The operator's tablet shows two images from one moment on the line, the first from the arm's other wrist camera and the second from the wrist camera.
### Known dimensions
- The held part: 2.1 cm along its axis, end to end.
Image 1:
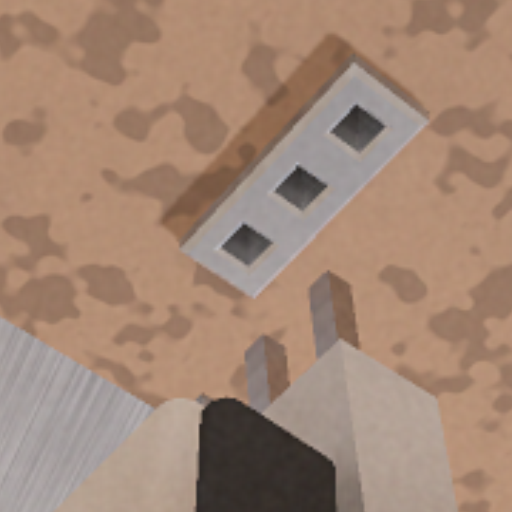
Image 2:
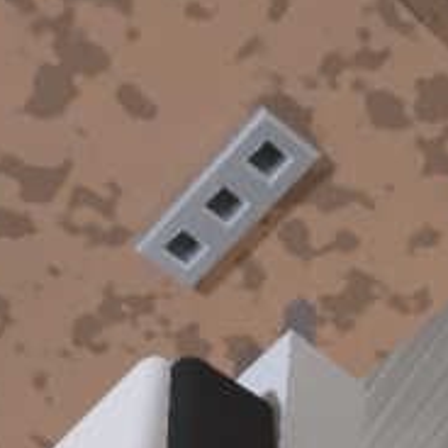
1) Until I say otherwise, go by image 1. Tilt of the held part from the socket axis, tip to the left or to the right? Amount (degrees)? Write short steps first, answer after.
Tip at (264, 349)
10 mm back along its center line: (278, 487)
If it were straight, that would be at (269, 481)
The difference has a component of 8.6 px to the right
At about 20.7 px/mm, that's 8.6 / 20.7 = 0.4 mm
Its back end leans asin(0.4 / 10) = 2° that way, so its tip points to the left
Answer: 2° left
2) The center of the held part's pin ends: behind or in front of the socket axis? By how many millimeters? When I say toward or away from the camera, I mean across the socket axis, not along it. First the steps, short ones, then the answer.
Image 1: tip at (264, 349), socket at (300, 191)
Image 2: tip at (251, 354), socket at (224, 206)
Let g be the gap along the axis, d the offset away from image 1's camera, and s the offset to the right in image 1
s ≈ -2.4 mm
In image 1 it looks 7.7 mm out along the axis: 0.56 g + 0.83 d + 0.02 s = 7.7
In image 2 it looks 9.7 mm out along the axis: 0.52 g - 0.85 d + 0.09 s = 9.7
Solving: g = 16.3 mm, d = -1.7 mm
Answer: 1.7 mm in front
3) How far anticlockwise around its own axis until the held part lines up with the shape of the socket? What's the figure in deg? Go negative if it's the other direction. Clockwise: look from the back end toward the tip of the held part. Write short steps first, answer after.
Across its tip, its midline runs from (253, 342) to (276, 355)
Matched to the socket, that would run from (253, 342) to (276, 355)
So it's rolled about 0°
Answer: 0
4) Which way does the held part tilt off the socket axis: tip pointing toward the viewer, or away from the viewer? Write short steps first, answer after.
If it were straight, the held part would be seen about 39° from end-on
It's seen about 41° from end-on
Its back end leans 41 - 39 = 2° away from the viewer, so its tip points toward the viewer
Answer: toward
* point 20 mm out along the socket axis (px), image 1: (314, 417)
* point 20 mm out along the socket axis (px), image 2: (213, 366)
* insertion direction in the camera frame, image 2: [0.03, -0.73, 0.69]
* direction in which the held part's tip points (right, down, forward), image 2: [0.07, -0.70, 0.71]
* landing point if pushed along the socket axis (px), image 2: (256, 225)
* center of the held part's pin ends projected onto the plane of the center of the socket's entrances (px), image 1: (258, 168)
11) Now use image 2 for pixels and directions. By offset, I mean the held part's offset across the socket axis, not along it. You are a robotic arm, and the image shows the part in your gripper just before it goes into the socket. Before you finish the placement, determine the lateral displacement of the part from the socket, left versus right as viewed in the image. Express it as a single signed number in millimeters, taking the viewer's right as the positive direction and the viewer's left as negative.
+2.5 mm
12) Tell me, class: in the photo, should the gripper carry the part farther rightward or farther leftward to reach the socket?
It should carry it farther leftward.
